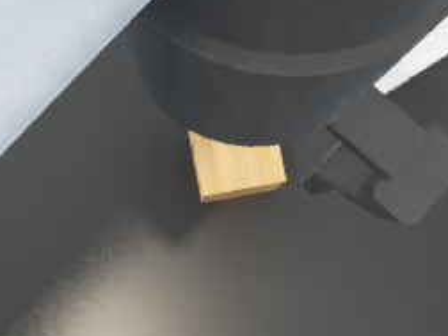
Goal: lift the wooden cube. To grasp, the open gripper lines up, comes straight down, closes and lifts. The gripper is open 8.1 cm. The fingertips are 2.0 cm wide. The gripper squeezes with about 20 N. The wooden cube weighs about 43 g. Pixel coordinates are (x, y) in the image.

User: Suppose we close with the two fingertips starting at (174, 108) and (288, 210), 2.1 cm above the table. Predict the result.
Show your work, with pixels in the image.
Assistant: Way in: clear.
The fingers overlap it by 2.1 cm from their tips.
Width at the pads: 5.7 cm
Once gripped, the pads press on it head-on.
Weight: about 43 g
Center of mass: (233, 154), 0.3 cm horizontally from the middle of where it's gripped
The pads can hold that.
Answer: It's held firmly, and lifts cleanly.
